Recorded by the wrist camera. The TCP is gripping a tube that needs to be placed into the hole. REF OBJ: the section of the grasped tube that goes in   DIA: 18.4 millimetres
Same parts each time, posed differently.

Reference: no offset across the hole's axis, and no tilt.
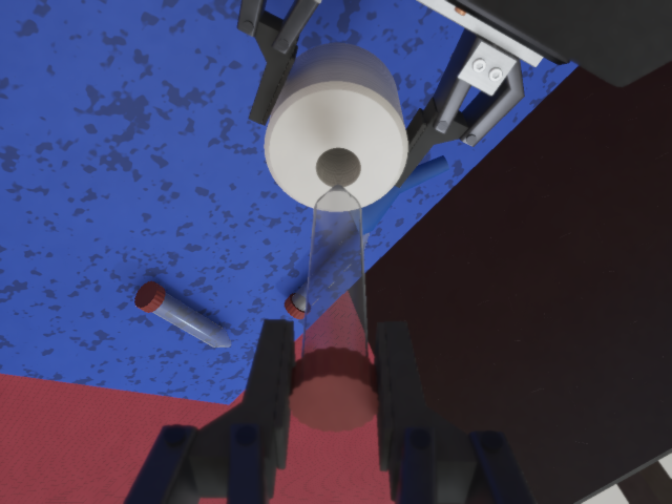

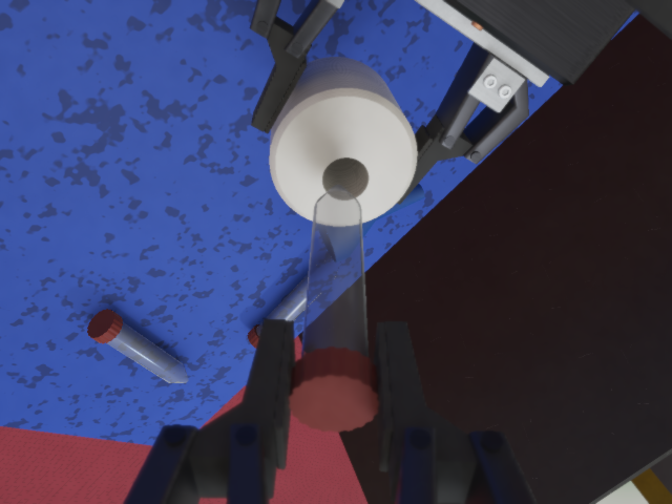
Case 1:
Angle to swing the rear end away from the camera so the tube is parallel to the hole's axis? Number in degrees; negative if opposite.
-3
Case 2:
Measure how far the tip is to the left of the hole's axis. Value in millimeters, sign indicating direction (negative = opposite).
3.9

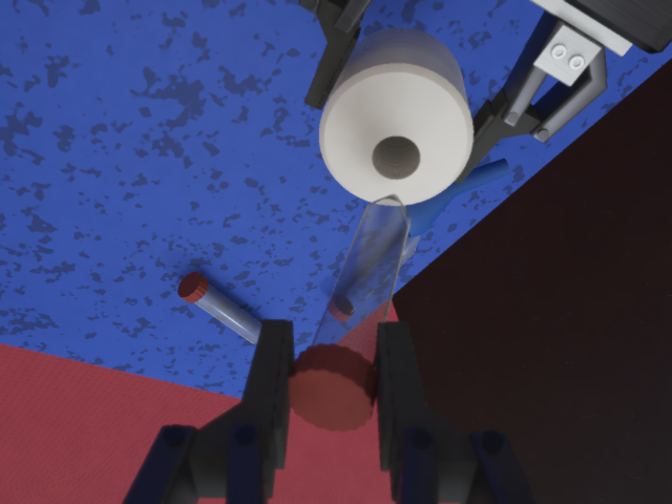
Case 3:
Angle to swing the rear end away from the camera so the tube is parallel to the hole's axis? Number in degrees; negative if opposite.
1
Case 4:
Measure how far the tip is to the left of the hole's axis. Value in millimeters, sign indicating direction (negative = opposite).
0.2
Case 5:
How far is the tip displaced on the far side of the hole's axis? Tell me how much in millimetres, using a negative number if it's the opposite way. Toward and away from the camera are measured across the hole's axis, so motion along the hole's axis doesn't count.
13.4

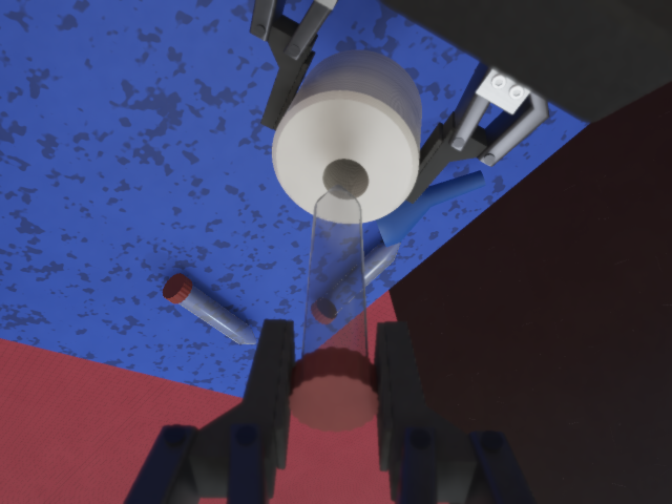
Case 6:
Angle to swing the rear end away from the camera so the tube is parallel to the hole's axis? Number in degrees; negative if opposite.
2
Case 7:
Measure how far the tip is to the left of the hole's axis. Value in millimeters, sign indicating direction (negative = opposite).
1.9

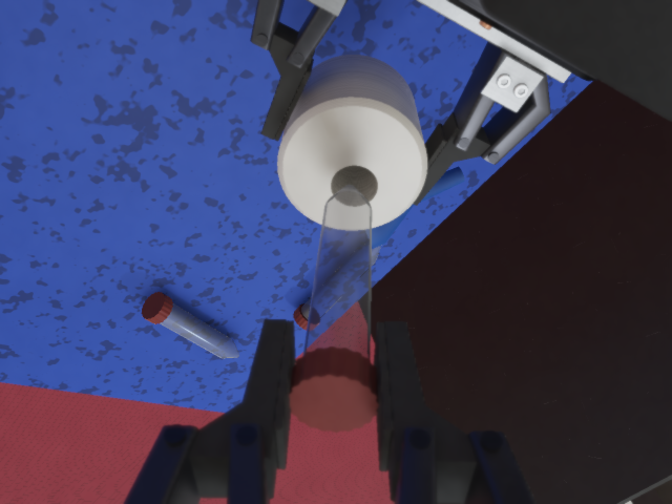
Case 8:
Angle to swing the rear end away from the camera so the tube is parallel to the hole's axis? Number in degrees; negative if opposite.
0
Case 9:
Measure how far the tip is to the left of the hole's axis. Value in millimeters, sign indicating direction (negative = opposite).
1.9
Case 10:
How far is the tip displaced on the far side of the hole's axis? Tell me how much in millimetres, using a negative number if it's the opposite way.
-1.5
